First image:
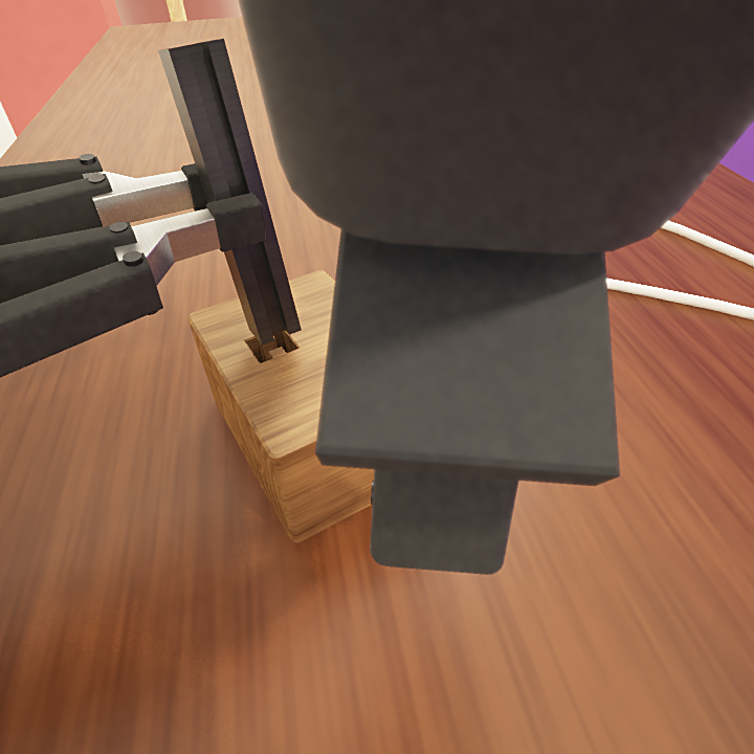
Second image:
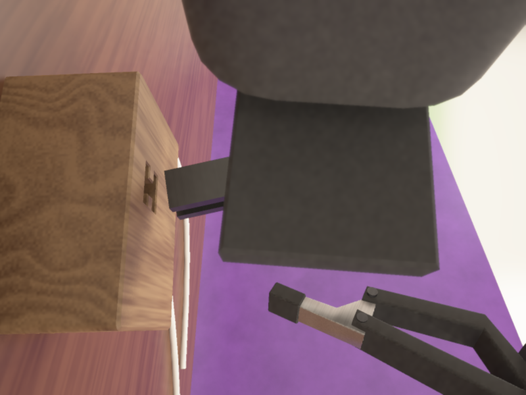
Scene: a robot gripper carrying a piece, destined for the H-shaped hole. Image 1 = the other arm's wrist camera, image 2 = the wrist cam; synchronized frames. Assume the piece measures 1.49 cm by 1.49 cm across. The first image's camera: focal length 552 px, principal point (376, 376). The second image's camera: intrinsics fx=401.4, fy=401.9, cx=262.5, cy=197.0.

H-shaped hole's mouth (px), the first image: (271, 344)
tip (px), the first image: (275, 329)
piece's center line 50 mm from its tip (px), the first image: (233, 189)
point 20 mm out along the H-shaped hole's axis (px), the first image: (262, 298)
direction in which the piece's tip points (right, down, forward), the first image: [0.15, 0.82, 0.55]
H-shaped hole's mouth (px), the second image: (151, 188)
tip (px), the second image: (172, 196)
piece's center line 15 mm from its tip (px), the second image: (211, 187)
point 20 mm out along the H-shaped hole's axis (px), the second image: (204, 186)
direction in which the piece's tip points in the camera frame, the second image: [-0.98, 0.21, -0.01]
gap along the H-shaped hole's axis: 8 mm
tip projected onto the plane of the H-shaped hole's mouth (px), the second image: (151, 196)
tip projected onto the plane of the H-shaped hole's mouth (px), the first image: (278, 346)

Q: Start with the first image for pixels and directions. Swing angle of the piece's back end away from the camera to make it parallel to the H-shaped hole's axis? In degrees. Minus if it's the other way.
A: -9

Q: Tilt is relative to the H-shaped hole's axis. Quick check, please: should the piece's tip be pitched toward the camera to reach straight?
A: No

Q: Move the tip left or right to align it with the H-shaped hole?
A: left

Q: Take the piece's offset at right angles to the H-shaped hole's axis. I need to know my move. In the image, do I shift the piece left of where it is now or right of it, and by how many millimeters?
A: Left of it, 2 mm

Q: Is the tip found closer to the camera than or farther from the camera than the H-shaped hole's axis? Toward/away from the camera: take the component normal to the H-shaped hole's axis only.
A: closer

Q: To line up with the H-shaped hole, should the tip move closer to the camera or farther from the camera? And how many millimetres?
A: farther, 2 mm

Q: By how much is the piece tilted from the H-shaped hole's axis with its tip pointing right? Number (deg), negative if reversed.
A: +5

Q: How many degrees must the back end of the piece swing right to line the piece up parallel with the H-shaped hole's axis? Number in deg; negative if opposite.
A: +5

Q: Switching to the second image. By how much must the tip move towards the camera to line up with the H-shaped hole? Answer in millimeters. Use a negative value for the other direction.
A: 0

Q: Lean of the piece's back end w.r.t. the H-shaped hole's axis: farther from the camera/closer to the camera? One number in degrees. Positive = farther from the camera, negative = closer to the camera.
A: +2
